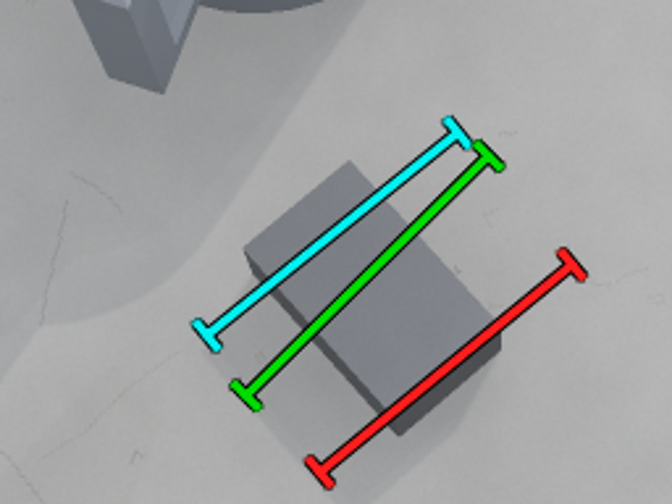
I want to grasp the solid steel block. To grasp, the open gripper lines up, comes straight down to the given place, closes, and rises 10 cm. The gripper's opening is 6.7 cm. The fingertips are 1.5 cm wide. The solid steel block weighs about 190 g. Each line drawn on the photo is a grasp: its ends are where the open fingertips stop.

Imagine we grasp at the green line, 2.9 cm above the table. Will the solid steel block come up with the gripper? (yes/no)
no
